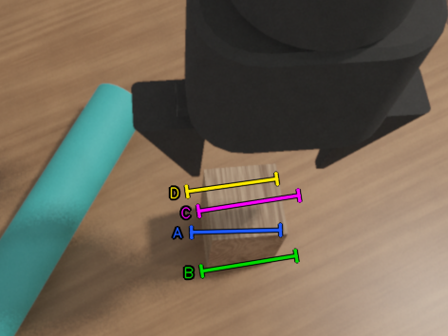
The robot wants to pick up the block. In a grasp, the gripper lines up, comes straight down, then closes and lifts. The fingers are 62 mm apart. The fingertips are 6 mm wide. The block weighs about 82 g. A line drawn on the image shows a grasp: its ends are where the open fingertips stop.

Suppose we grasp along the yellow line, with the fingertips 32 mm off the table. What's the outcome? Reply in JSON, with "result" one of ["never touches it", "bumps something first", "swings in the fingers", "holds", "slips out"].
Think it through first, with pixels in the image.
Open fingertips: [187, 191] and [276, 178]
Way in: clear.
The fingers overlap it by 32 mm from their tips.
Width at the pads: 45 mm
Once gripped, the pads press on it head-on.
Weight: about 82 g
Center of mass: [239, 219], 23 mm horizontally from the middle of where it's gripped
The pads can hold that.
Answer: {"result": "holds"}
